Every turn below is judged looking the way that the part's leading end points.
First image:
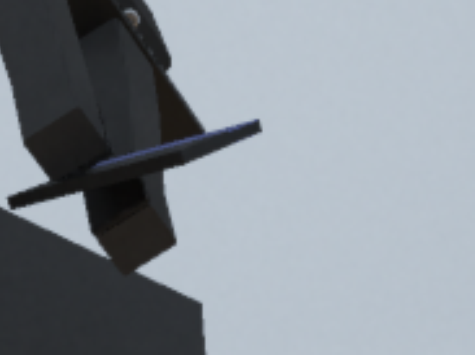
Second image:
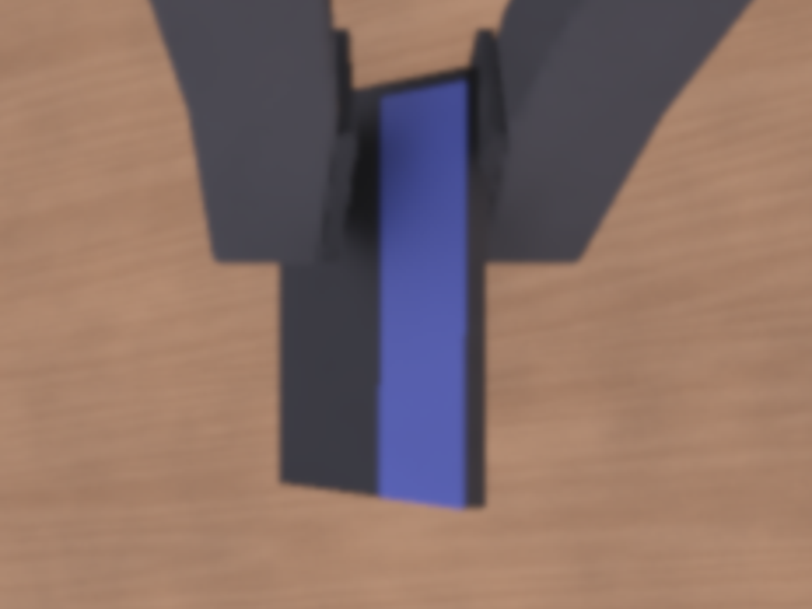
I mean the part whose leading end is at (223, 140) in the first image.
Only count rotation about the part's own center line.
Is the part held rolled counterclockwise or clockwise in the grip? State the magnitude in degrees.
counterclockwise, 31°
